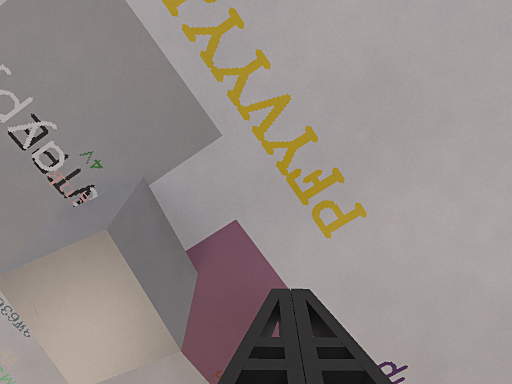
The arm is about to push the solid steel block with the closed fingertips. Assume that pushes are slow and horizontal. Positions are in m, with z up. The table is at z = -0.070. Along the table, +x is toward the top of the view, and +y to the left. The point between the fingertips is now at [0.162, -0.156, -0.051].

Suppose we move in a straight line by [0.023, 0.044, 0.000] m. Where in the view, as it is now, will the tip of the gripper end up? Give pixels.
[107, 217]

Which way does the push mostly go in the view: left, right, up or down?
left

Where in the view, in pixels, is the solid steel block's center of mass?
[111, 275]

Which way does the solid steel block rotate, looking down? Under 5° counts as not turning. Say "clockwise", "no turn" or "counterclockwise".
counterclockwise

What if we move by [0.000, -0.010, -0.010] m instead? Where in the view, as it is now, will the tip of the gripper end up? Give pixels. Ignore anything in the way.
[324, 277]

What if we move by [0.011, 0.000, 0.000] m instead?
[291, 261]

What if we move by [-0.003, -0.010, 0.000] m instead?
[330, 307]

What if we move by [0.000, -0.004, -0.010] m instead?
[300, 276]

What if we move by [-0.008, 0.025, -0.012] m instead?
[196, 298]
